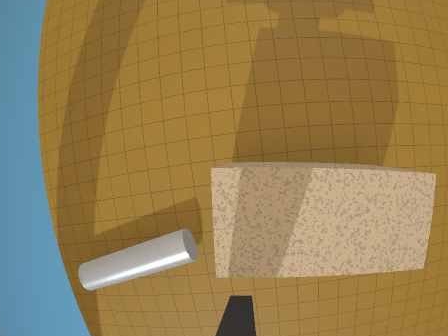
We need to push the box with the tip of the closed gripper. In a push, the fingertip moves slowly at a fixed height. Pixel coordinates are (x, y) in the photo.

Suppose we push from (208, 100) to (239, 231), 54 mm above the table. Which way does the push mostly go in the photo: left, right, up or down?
down

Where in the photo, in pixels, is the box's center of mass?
(314, 206)

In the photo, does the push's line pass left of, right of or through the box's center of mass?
Left of it

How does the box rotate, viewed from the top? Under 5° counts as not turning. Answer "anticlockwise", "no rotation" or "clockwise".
anticlockwise
